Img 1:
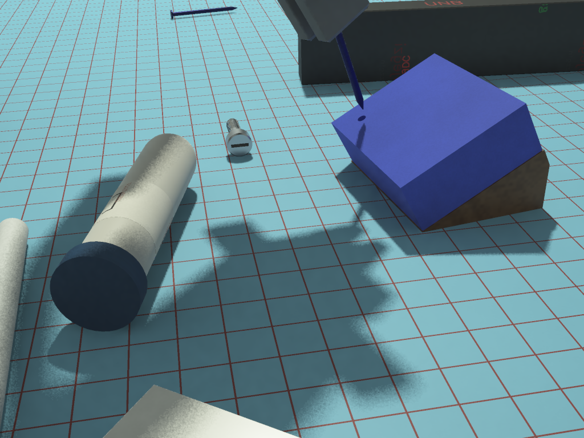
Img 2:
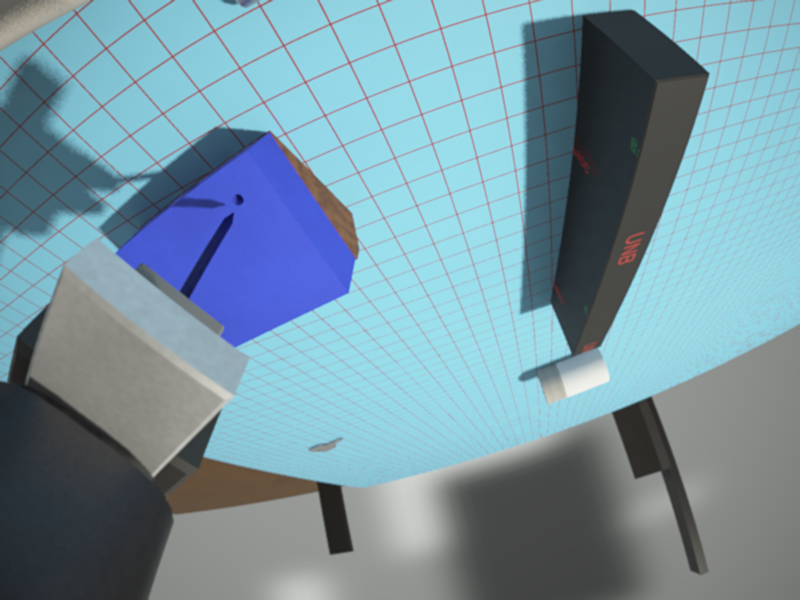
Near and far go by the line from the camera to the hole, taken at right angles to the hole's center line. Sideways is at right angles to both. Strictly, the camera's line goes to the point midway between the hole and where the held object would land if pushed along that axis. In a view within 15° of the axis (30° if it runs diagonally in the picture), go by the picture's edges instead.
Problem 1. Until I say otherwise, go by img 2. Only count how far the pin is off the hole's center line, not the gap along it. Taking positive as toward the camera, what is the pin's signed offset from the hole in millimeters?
-2 mm

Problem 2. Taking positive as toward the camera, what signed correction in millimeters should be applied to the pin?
+2 mm

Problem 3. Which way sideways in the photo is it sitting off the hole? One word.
right

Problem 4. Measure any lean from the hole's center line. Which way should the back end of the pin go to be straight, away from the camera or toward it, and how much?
Toward the camera, 8 degrees.

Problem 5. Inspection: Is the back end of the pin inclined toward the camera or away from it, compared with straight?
The back end is inclined 8° away from the camera.

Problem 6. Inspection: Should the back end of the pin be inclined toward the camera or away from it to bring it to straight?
The back end should be inclined 8° toward the camera.
